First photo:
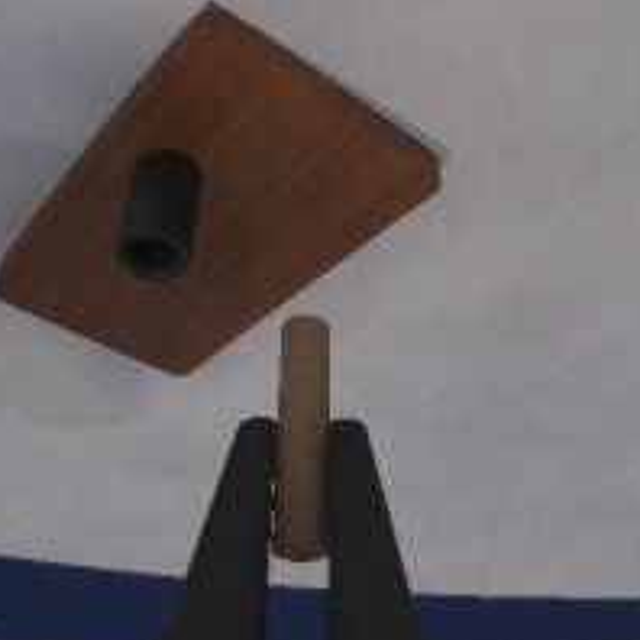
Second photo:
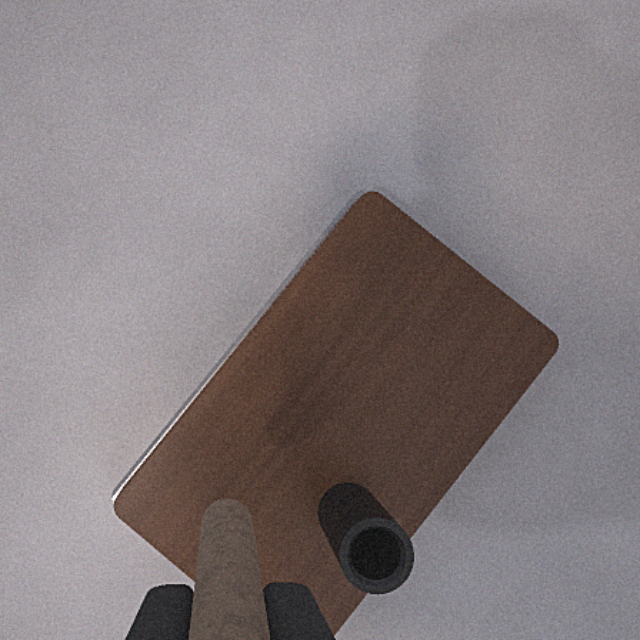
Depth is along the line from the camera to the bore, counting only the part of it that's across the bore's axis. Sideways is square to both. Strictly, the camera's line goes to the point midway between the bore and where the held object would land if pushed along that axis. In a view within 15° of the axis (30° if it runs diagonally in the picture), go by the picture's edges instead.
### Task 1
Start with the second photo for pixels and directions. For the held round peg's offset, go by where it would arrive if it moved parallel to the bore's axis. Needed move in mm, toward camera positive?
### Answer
-19.2 mm

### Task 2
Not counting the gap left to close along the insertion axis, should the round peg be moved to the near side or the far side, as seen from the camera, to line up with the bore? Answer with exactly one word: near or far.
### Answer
far

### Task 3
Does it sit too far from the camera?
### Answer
No.

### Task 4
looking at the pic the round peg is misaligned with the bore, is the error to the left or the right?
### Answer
to the left
